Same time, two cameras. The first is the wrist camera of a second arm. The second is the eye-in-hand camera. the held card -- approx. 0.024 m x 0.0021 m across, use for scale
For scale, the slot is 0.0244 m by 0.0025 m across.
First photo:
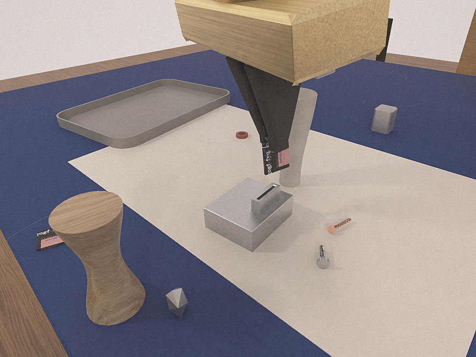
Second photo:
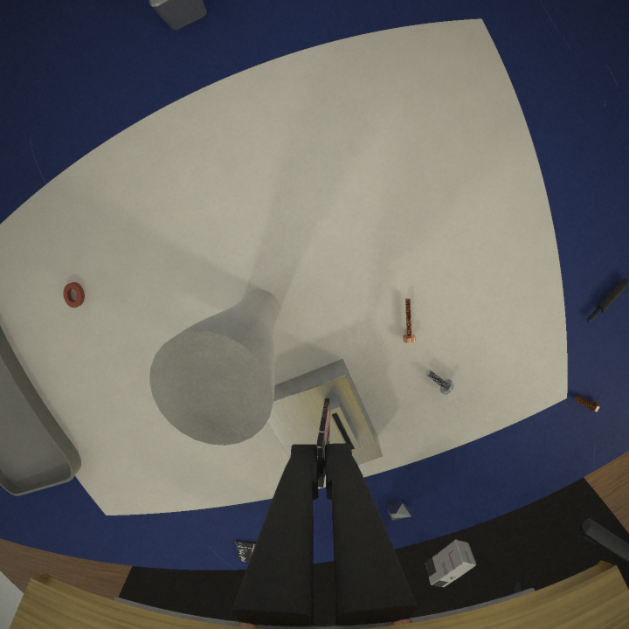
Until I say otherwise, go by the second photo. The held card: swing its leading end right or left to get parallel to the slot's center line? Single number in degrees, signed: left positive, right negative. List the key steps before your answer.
Leading end at (327, 419)
30 mm back along its center line: (320, 463)
If it were straight, that would be at (329, 461)
The difference has a component of 8.5 px left
At about 2.57 px/mm, that's 8.5 / 2.57 = 3.3 mm
Its back end leans asin(3.3 / 30) = 6° that way, so its leading end points right
=> 6

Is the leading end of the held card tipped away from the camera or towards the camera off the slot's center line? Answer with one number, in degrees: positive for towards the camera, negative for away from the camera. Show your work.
If it were straight, the held card would be seen about 34° from end-on
It's seen about 36° from end-on
Its back end leans 36 - 34 = 2° away from the camera, so its leading end points towards the camera
=> 2

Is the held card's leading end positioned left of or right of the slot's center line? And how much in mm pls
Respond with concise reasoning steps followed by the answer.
Leading end at (327, 419), slot at (343, 432)
Gap along the axis ≈ 11.3 mm
Pushed straight in, it lands at (327, 407)
Its miss has a component of 14.1 px left
Scale that way ≈ 1.99 px/mm
Offset = 14.1 / 1.99 = 7.1 mm
=> 7.1 mm left

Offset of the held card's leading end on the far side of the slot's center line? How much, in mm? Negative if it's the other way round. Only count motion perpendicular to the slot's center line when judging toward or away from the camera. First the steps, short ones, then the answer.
The second photo: leading end at (327, 419), slot at (343, 432)
The first photo: leading end at (277, 170), slot at (266, 191)
Let g be the gap along the axis, d the offset away from the second photo's camera, and s the offset to the right in the second photo
s ≈ -7.1 mm
In the second photo it looks -6.6 mm out along the axis: 0.59 g + 0.81 d + 0.03 s = -6.6
In the first photo it looks 18.0 mm out along the axis: 0.83 g - 0.34 d - 0.45 s = 18.0
Solving: g = 11.3 mm, d = -16.1 mm
=> -16.1

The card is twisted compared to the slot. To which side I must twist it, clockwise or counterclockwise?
Counterclockwise
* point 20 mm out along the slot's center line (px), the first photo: (266, 170)
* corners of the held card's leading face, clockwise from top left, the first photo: (264, 174), (287, 166), (289, 166), (265, 175)
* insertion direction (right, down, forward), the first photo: [0.03, 0.85, 0.53]
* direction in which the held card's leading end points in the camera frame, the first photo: [0.11, 0.88, 0.46]
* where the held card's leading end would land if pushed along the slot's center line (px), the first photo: (276, 182)

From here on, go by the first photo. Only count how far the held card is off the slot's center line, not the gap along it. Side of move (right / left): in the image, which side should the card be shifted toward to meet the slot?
Left

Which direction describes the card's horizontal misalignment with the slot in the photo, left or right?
Right

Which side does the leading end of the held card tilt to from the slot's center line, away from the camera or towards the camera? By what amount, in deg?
4° towards
